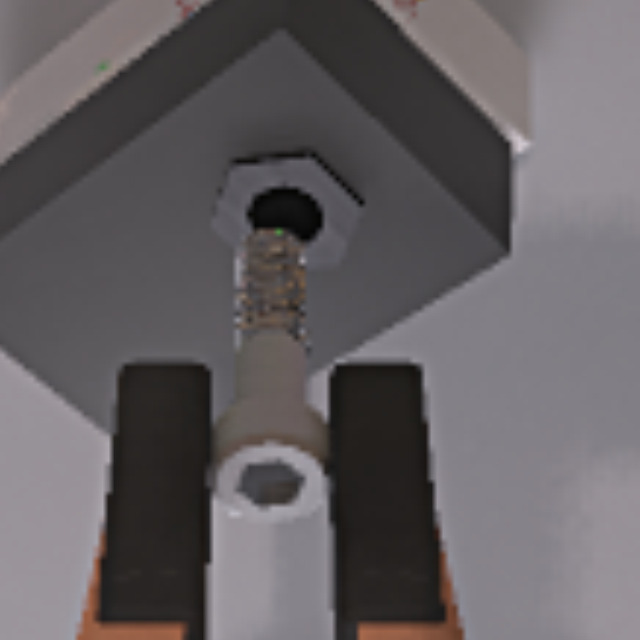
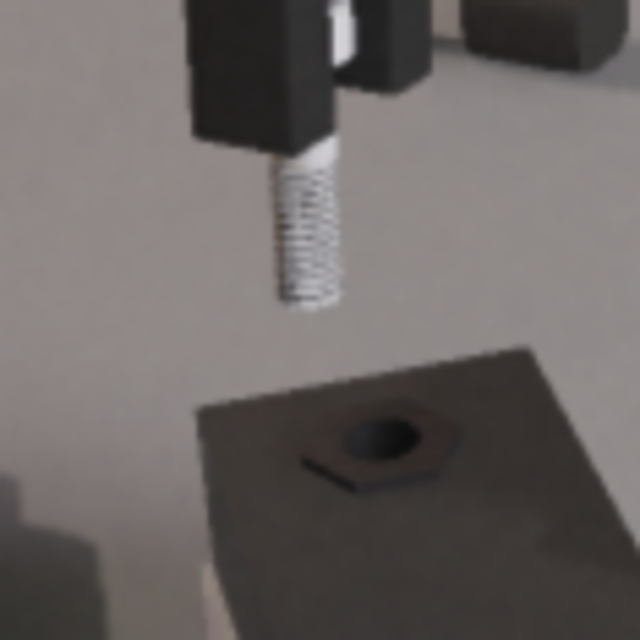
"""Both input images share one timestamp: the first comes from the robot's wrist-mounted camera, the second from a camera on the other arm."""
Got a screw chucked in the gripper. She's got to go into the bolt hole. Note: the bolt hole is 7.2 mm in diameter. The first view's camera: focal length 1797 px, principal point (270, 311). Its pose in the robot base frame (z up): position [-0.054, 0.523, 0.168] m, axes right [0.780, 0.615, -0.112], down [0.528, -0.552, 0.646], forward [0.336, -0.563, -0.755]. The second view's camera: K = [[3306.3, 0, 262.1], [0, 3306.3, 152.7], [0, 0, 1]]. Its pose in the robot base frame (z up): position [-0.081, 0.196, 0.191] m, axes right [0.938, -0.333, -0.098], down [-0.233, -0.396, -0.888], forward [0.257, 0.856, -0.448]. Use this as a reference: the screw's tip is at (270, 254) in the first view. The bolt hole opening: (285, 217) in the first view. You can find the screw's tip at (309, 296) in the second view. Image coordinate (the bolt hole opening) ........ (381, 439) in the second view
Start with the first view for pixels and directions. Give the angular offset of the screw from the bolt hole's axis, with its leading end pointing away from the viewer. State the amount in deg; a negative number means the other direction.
2
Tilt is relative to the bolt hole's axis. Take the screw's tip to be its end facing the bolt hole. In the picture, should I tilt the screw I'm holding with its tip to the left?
No
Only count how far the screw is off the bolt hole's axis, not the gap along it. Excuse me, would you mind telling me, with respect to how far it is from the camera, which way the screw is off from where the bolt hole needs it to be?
Too near the camera
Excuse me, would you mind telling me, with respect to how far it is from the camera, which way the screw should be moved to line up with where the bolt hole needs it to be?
Farther from the camera
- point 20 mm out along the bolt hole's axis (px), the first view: (260, 359)
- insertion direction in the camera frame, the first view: [0.11, -0.65, 0.76]
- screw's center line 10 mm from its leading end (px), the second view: (304, 191)
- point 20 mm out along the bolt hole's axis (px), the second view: (362, 242)
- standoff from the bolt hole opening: 13.2 mm
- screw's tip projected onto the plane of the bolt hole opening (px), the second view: (323, 424)
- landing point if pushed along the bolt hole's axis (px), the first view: (287, 164)
